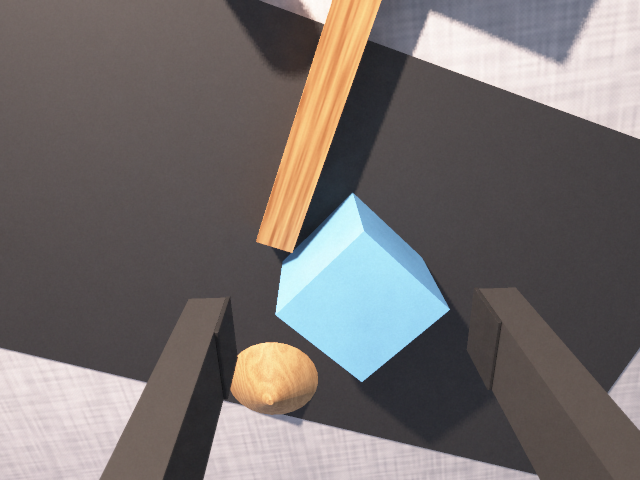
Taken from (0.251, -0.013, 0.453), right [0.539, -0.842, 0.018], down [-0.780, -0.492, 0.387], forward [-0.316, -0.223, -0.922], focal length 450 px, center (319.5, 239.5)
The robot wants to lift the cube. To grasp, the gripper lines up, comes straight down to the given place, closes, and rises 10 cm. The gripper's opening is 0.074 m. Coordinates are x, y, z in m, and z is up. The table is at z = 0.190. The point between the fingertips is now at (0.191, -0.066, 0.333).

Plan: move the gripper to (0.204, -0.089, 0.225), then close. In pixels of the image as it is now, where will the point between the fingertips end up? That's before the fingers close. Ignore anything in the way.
(385, 213)

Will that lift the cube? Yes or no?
No
